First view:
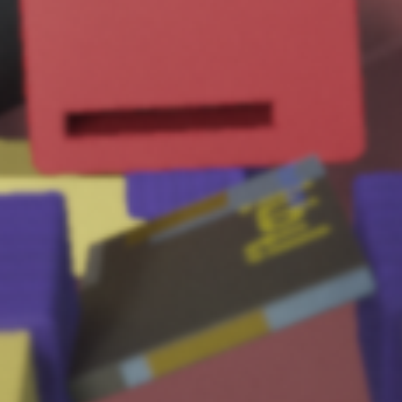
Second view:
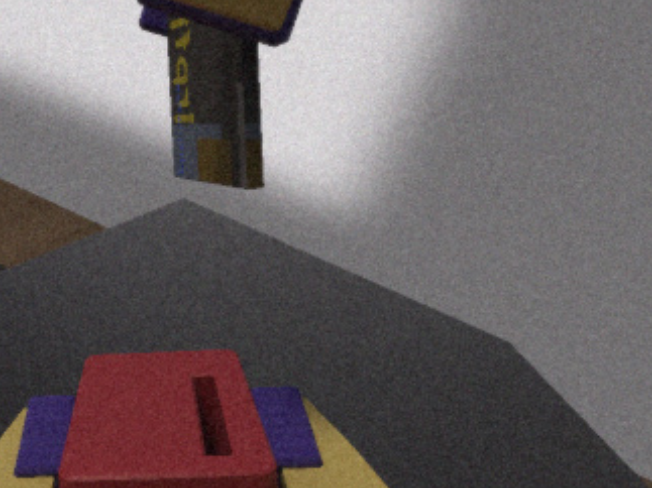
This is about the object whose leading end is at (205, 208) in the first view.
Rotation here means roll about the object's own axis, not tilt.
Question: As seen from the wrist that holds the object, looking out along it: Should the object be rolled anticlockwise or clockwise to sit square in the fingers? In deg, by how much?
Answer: Clockwise, 18°
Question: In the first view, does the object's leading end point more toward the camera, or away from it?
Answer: Away
